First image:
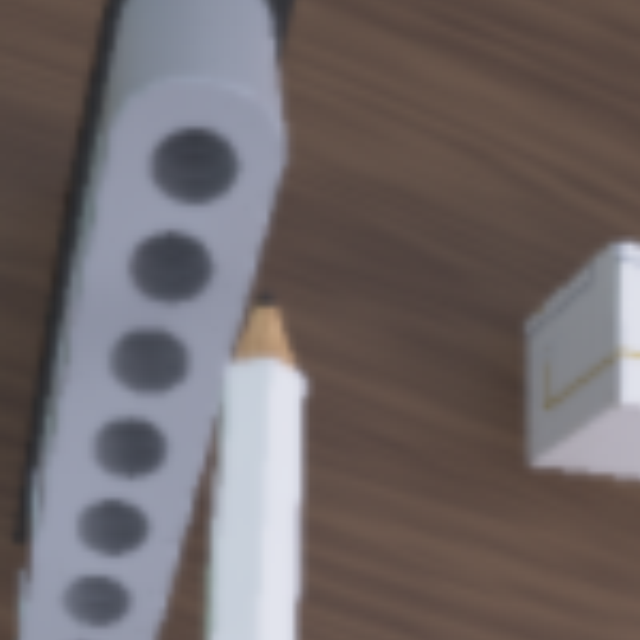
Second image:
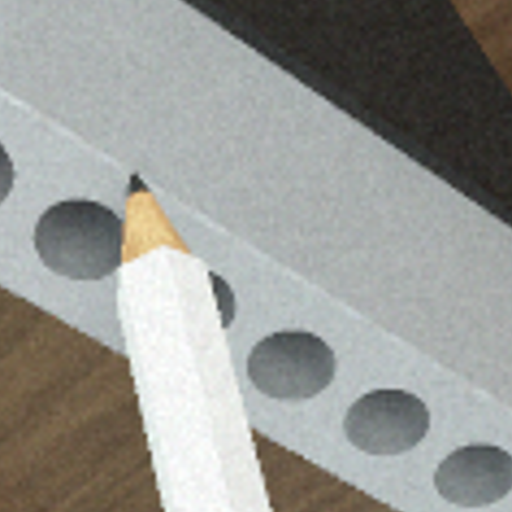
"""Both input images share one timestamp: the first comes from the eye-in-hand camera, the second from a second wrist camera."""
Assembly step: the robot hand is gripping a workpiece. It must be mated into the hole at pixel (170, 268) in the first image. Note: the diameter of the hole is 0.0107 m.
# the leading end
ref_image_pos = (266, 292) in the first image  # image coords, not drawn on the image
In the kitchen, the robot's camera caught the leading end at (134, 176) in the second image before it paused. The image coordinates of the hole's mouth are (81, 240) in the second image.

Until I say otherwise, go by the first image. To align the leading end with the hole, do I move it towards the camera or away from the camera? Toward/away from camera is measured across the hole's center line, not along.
towards
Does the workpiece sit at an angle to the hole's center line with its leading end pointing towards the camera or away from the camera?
towards
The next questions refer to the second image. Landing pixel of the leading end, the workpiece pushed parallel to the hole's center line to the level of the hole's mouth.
(135, 159)
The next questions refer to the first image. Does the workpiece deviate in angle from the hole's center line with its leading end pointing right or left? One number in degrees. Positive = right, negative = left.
4
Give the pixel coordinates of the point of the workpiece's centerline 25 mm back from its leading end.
(258, 447)
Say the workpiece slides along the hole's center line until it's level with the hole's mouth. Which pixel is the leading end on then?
(265, 279)
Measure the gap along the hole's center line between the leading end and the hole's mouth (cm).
0.31
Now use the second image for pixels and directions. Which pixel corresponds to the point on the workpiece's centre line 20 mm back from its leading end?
(169, 317)
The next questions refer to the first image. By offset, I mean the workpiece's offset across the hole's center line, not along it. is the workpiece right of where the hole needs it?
yes
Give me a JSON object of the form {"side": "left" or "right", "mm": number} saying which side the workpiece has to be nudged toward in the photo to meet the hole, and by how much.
{"side": "left", "mm": 11.8}
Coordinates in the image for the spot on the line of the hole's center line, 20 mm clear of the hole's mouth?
(168, 355)
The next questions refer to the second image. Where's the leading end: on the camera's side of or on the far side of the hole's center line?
camera's side
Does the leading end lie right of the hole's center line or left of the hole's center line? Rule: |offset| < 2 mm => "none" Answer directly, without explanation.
right
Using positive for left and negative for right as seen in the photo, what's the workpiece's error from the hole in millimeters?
-5.2 mm
